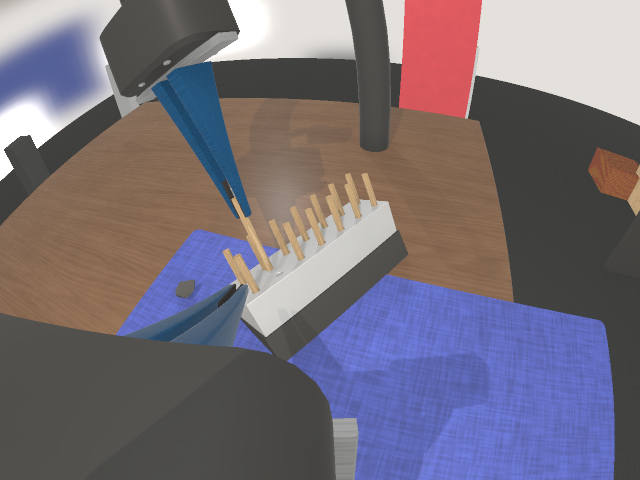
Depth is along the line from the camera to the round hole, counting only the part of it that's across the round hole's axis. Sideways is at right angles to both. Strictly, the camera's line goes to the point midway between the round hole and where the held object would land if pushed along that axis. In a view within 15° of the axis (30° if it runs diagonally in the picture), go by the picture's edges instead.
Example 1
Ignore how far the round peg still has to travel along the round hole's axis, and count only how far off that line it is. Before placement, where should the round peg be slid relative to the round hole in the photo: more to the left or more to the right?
It should be slid more to the right.
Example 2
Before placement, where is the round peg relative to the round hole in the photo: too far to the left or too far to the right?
It's too far to the left.
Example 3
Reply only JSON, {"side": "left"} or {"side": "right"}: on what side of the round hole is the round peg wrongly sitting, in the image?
{"side": "left"}
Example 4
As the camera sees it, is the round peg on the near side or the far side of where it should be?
the far side
